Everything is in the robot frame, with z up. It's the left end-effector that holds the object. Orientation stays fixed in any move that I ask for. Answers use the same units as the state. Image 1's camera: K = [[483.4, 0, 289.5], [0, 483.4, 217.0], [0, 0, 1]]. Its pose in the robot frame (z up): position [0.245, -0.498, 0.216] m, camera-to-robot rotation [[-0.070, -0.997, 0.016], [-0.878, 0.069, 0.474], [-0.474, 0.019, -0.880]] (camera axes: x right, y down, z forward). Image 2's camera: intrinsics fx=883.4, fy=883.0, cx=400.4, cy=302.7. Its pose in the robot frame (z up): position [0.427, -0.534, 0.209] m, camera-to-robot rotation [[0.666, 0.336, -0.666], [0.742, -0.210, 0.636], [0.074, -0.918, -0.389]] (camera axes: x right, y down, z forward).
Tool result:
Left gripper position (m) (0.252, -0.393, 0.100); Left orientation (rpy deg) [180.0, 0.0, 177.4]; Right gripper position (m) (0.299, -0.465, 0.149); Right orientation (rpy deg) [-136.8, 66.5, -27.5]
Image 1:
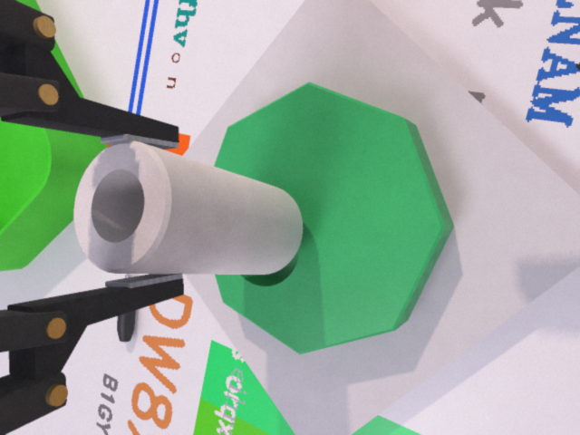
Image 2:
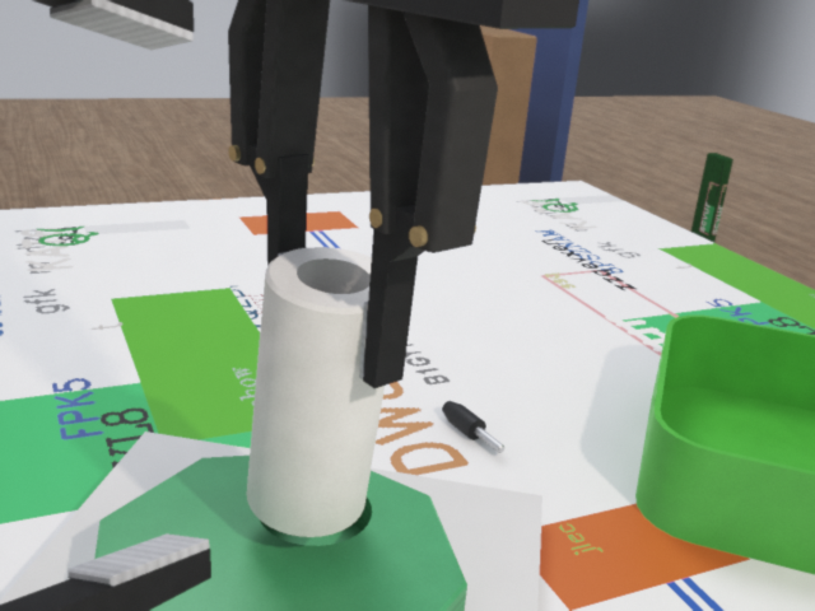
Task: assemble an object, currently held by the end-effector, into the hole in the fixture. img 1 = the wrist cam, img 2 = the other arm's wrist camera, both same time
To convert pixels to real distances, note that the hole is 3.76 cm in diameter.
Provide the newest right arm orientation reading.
[-136.8, 66.5, -27.5]
